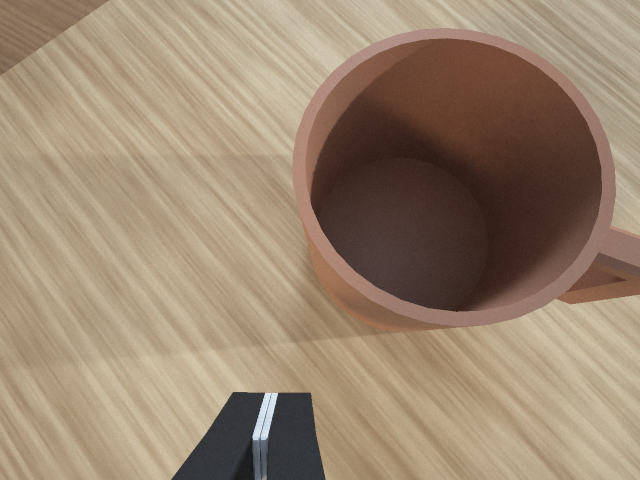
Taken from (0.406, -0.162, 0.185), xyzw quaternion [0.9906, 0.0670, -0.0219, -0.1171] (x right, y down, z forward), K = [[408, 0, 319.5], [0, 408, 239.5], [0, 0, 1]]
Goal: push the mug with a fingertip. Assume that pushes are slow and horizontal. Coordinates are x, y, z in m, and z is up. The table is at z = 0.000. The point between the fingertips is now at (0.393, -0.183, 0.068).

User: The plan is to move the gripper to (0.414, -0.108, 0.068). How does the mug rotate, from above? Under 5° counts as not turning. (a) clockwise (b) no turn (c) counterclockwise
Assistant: a

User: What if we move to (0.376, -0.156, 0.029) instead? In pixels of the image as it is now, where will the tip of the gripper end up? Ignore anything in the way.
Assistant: (254, 311)

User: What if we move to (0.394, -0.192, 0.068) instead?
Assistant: (269, 449)

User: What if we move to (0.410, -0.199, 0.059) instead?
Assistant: (329, 476)
